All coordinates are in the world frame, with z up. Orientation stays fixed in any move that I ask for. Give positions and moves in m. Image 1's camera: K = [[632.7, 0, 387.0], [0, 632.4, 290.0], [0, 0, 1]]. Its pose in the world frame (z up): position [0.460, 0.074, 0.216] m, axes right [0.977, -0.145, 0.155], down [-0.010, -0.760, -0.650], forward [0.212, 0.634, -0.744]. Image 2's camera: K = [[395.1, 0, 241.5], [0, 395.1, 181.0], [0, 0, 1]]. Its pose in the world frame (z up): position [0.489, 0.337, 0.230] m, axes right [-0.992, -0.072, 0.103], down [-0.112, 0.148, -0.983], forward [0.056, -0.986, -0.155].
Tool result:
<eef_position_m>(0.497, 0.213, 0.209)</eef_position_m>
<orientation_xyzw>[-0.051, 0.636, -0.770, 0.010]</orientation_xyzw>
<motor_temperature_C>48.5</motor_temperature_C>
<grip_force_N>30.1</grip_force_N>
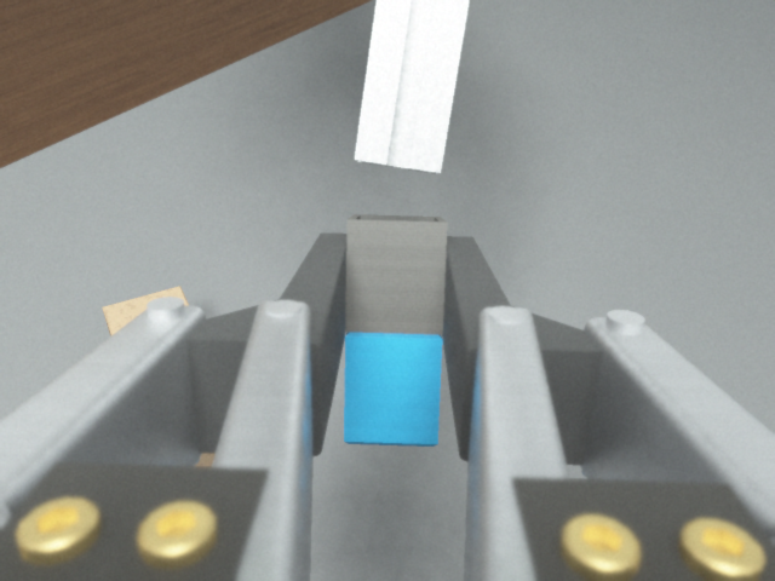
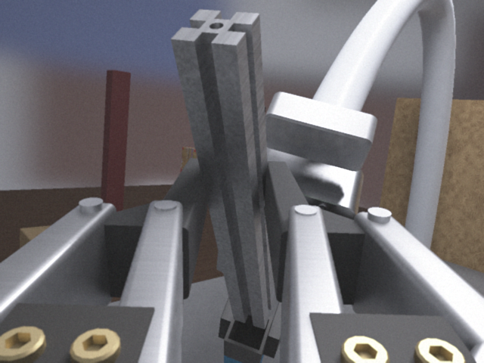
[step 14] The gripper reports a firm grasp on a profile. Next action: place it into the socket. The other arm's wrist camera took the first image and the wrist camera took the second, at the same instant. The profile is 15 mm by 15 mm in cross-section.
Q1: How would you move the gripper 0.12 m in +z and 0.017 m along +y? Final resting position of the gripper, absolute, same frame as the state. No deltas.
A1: (0.497, 0.230, 0.329)
